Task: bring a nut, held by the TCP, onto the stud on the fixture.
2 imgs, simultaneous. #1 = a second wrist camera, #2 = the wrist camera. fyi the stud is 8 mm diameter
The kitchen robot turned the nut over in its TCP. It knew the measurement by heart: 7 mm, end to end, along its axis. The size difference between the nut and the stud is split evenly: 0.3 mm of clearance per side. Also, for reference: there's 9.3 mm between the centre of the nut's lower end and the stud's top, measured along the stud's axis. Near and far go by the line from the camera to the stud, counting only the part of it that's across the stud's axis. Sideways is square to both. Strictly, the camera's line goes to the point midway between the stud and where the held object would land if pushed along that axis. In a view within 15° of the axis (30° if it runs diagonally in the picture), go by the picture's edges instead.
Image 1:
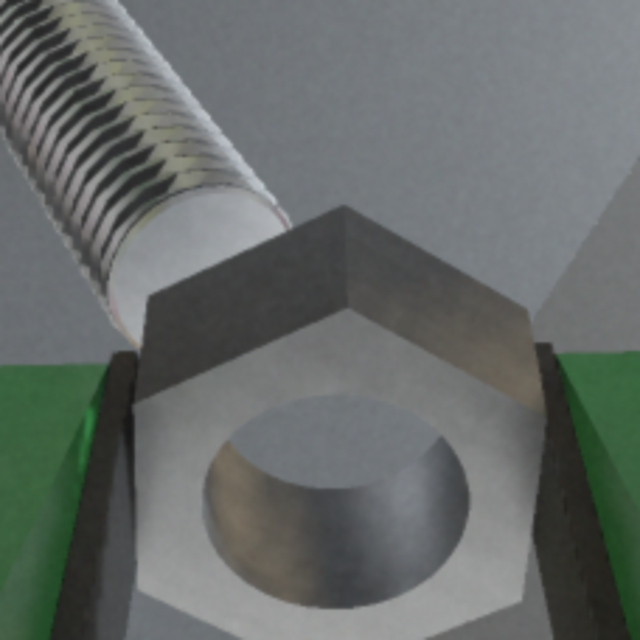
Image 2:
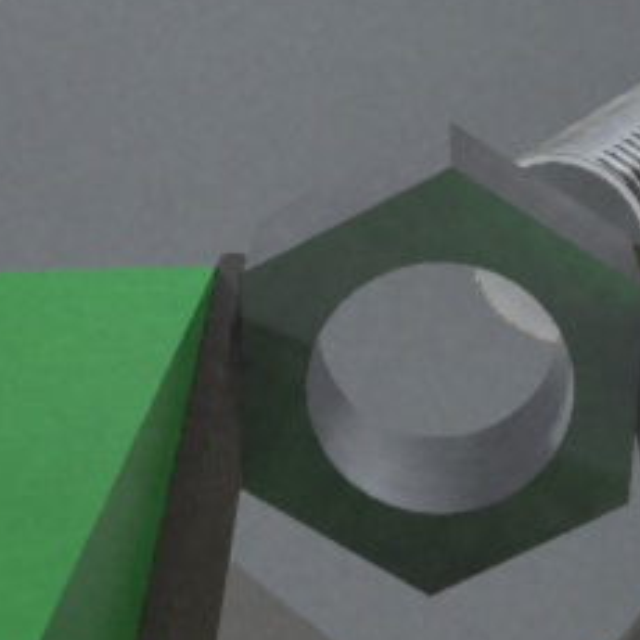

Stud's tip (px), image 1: (205, 279)
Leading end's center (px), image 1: (333, 389)
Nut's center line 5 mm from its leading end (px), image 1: (334, 473)
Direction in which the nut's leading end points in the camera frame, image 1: [-0.01, -0.61, 0.79]
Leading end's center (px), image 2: (438, 324)
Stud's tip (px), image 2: (558, 252)
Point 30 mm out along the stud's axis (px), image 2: (198, 535)
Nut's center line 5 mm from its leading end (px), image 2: (439, 372)
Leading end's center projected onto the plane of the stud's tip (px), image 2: (524, 260)
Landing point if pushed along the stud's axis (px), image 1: (240, 261)
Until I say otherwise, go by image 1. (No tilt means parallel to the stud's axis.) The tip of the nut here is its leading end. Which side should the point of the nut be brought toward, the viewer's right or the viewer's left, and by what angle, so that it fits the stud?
The viewer's left, 18°
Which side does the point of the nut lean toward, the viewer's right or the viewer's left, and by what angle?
The viewer's right, 18°
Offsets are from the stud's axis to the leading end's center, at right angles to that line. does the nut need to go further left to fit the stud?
yes
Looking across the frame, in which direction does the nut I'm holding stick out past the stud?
To the right.
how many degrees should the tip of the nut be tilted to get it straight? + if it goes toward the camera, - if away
+12°
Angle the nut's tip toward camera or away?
toward
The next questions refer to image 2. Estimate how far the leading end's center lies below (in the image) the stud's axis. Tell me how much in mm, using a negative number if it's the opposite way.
0.5
